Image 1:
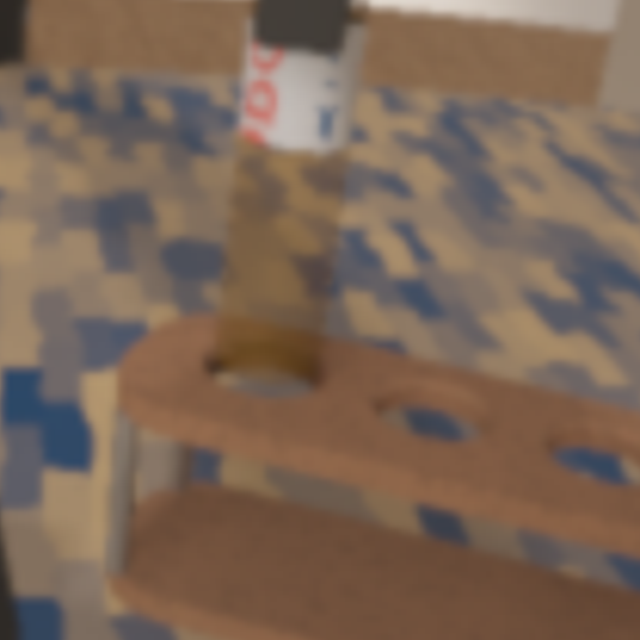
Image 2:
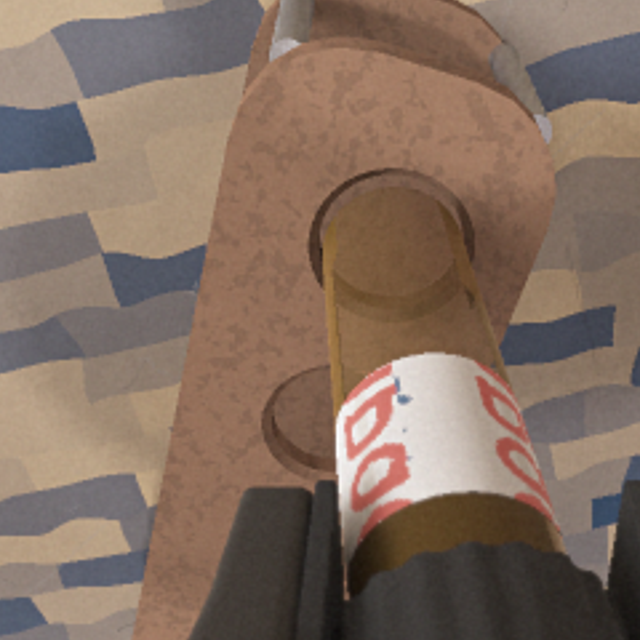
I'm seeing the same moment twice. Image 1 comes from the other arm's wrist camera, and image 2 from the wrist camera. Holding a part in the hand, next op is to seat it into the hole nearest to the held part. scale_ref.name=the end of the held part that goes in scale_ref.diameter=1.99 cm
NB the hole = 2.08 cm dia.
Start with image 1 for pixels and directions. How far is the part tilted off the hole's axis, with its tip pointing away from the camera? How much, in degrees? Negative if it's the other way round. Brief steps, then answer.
If it were straight, the part would be seen about 64° from end-on
It's seen about 68° from end-on
Its tail end leans 68 - 64 = 4° farther from the camera, so its tip points closer to the camera
=> -4
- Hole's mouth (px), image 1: [266, 367]
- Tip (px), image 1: [266, 364]
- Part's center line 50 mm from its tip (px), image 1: [298, 101]
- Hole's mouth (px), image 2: [392, 249]
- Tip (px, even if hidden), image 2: [392, 251]
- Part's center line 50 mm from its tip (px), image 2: [436, 469]
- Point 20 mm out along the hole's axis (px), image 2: [397, 320]
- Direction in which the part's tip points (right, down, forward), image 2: [-0.11, -0.62, 0.78]
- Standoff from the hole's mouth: 0.6 mm
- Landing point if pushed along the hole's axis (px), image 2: [392, 249]
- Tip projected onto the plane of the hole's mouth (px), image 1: [266, 367]
